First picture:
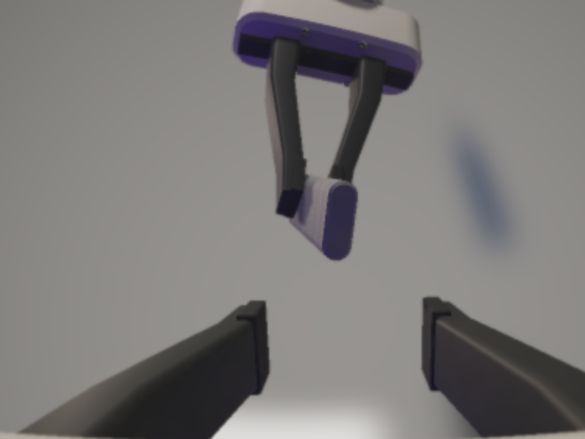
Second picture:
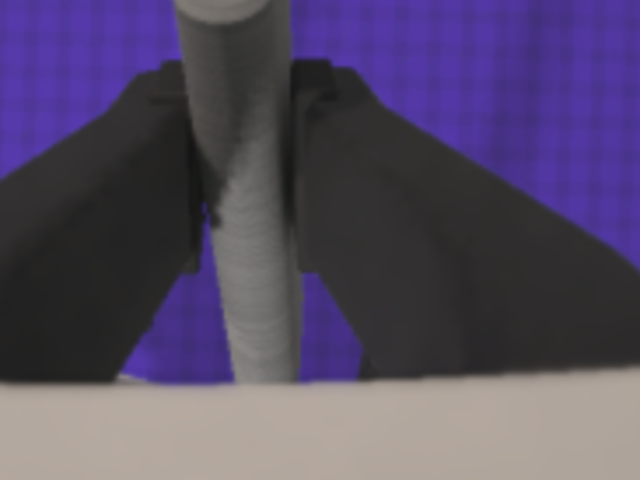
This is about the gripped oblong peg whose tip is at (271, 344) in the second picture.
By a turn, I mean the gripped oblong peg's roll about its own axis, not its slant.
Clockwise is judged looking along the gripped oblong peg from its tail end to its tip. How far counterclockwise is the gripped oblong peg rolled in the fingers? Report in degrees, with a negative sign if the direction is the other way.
-4.5
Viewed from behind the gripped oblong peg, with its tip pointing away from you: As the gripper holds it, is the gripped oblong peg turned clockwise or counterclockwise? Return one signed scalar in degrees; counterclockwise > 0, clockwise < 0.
-4.5
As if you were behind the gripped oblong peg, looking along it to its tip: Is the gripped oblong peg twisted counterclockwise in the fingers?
No
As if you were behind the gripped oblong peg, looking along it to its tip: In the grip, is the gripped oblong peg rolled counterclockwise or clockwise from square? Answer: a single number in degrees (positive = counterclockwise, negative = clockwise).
-4.5
